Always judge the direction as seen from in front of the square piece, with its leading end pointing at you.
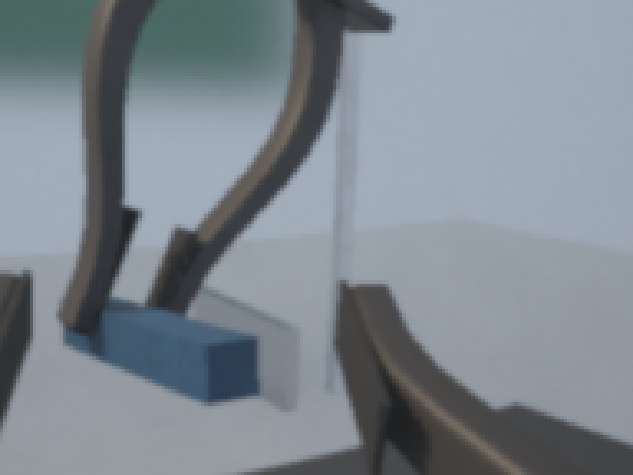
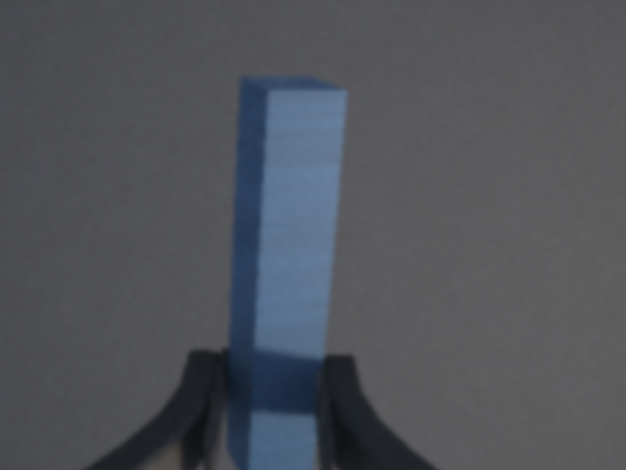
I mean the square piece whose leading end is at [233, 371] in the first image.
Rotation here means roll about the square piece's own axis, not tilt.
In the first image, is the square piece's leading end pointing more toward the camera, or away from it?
toward
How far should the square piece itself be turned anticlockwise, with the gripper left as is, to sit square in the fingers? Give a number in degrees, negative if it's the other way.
-22
